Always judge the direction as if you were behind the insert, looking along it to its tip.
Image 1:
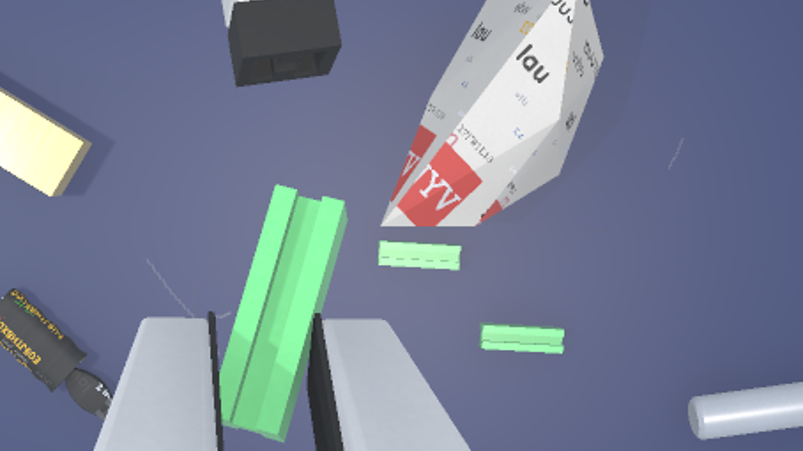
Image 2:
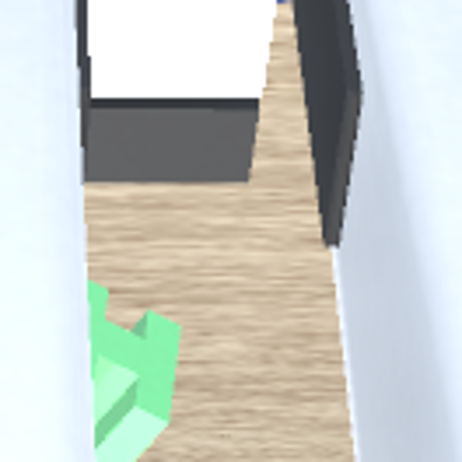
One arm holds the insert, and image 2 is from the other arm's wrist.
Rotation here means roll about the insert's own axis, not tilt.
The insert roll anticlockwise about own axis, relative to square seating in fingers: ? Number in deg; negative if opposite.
12
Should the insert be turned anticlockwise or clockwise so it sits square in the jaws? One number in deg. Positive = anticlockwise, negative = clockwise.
-12
